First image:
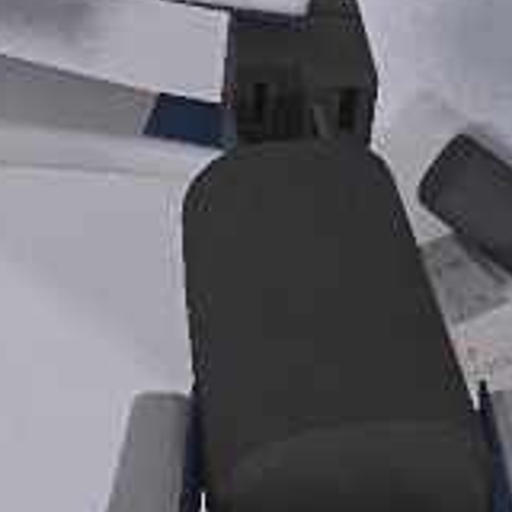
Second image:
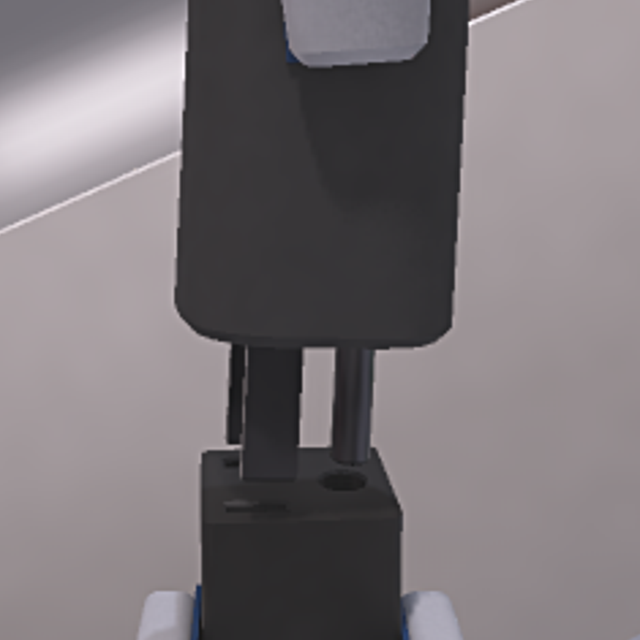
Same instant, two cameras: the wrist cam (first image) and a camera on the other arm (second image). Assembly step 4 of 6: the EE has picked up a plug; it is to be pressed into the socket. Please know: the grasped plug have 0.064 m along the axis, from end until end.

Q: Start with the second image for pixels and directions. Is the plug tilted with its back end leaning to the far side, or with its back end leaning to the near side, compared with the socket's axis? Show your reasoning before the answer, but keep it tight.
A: If it were straight, the plug would be seen about 67° from end-on
It's seen about 72° from end-on
Its back end leans 72 - 67 = 5° to the far side, so its tip points to the near side
Final answer: far side
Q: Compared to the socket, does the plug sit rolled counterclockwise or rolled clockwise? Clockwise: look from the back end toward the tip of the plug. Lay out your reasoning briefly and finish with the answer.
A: Across its tip, its midline runs from (233, 461) to (368, 460)
Matched to the socket, that would run from (232, 458) to (369, 462)
So it's rolled about 6° counterclockwise
Final answer: counterclockwise
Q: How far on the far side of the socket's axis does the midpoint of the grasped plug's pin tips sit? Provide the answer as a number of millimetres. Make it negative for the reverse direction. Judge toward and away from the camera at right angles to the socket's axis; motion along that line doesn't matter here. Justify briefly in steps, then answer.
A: The second image: tip at (301, 460), socket at (295, 481)
The first image: tip at (272, 156), socket at (300, 138)
Let g be the gap along the axis, d the offset away from the second image's camera, and s the offset to the right in the second image
s ≈ 0.8 mm
In the second image it looks 2.4 mm out along the axis: 0.91 g + 0.41 d = 2.4
In the first image it looks -4.4 mm across the axis (right is positive): 0.95 d - 0.31 s = -4.4
Solving: g = 4.6 mm, d = -4.4 mm
Final answer: -4.4
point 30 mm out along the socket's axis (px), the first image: (319, 268)
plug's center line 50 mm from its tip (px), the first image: (333, 440)
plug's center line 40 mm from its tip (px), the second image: (318, 126)
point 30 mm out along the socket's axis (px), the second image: (294, 244)
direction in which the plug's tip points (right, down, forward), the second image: [-0.05, 1.00, 0.03]
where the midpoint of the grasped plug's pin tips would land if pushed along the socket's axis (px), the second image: (301, 497)
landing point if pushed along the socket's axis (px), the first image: (270, 138)
